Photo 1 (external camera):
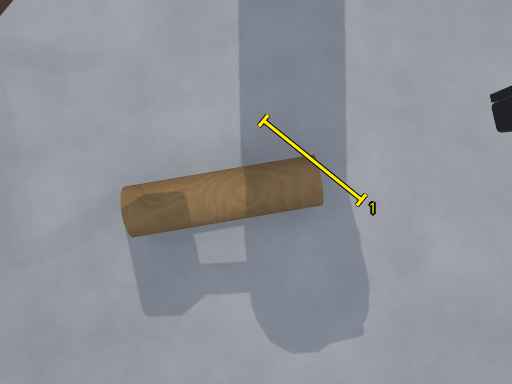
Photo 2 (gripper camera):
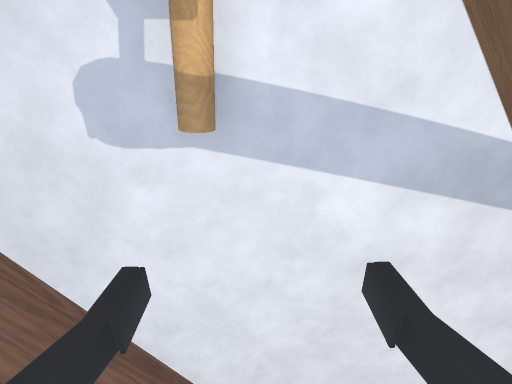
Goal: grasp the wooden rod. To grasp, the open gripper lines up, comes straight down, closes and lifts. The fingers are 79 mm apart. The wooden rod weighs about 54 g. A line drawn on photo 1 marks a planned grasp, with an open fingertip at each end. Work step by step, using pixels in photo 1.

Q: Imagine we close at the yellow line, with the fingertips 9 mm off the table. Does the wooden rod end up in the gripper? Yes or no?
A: Open fingertips: (263, 120) and (361, 199)
Way in: clear.
The fingers overlap it by 22 mm from their tips.
They meet a corner or a slope.
That's too steep for friction to hold.
Answer: No
